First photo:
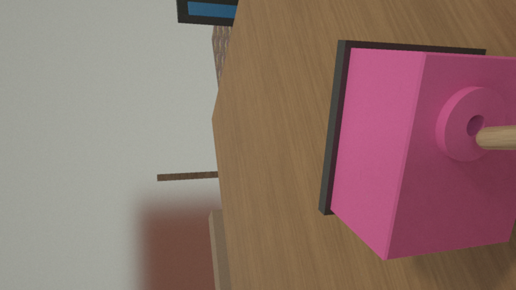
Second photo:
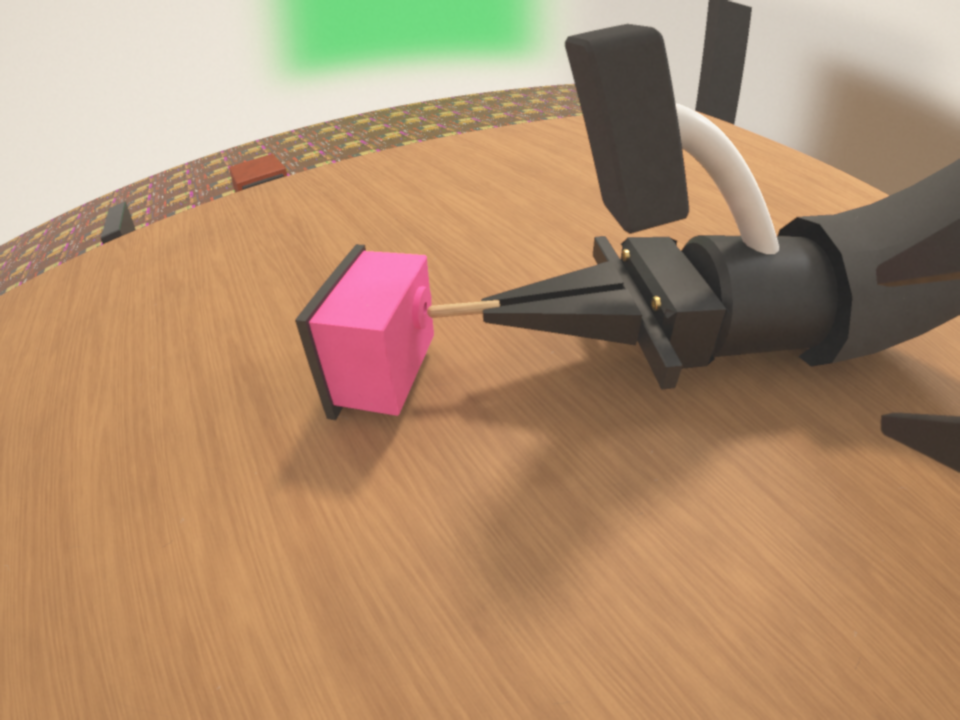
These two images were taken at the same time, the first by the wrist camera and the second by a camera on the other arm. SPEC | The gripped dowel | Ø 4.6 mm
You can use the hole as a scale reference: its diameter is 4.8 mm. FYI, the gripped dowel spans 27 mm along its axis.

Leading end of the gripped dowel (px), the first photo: x=479, y=138
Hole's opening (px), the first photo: x=475, y=125
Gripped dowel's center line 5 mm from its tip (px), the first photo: x=502, y=137
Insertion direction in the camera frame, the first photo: [-0.28, -0.30, 0.91]
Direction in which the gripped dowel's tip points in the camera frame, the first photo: [-0.27, 0.00, 0.96]
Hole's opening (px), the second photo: x=425, y=308
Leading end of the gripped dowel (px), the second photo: x=427, y=312
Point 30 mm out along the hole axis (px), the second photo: x=504, y=316
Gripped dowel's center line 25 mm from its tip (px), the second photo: x=494, y=306
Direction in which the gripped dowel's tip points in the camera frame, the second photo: [-0.99, 0.09, -0.06]
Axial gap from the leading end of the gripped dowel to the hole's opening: 1.4 mm
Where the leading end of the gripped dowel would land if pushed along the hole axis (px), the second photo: x=423, y=312
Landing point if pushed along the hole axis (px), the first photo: x=473, y=136
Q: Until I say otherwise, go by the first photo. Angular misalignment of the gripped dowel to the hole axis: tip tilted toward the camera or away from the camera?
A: Away
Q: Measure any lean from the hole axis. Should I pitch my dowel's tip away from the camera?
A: No.
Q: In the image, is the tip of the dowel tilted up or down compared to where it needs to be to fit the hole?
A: down
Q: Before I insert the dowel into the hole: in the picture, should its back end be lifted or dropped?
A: Dropped
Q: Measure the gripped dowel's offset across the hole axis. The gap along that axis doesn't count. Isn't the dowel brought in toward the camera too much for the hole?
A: No
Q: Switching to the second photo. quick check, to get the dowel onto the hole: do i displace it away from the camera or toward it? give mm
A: away from the camera, 1.8 mm
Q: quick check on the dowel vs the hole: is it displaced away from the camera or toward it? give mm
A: toward the camera, 1.8 mm
